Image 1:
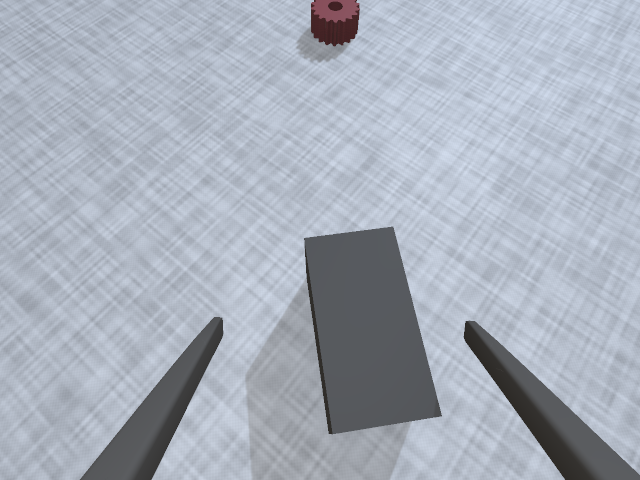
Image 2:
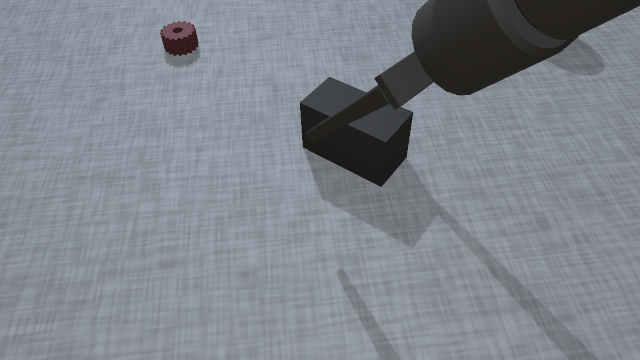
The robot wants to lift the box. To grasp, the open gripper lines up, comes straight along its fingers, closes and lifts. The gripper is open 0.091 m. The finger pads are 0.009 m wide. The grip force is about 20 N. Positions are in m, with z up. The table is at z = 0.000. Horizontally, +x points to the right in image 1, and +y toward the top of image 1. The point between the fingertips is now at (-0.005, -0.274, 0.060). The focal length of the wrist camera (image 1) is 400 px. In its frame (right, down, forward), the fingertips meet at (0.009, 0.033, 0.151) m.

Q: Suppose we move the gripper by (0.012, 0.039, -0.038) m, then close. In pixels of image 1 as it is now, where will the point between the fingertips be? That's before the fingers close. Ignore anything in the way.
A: (360, 268)

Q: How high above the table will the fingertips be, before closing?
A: 0.022 m

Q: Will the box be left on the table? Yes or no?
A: No
